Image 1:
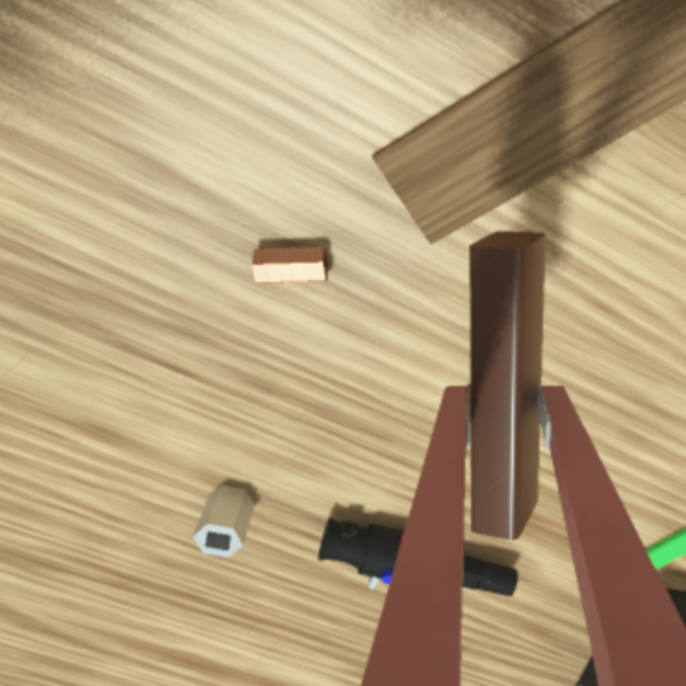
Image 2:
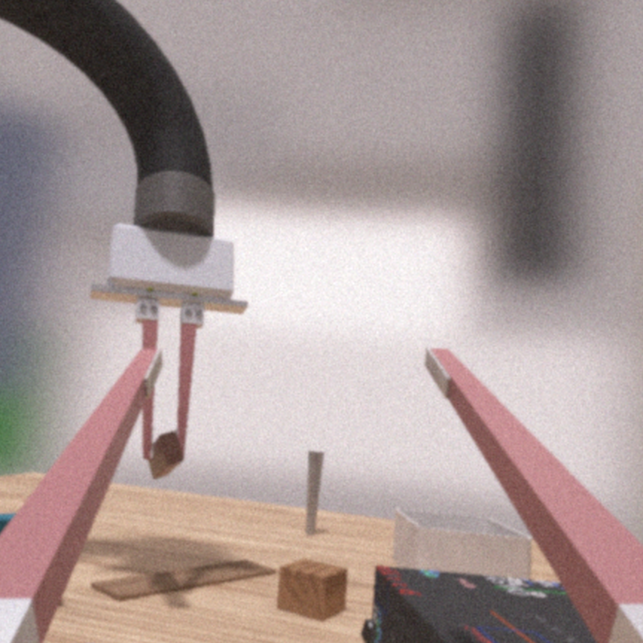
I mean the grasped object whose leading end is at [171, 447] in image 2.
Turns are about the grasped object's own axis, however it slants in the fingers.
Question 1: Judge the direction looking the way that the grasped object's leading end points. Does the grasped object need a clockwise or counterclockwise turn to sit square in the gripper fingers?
counterclockwise

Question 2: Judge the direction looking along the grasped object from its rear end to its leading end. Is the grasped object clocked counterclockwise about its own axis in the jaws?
no
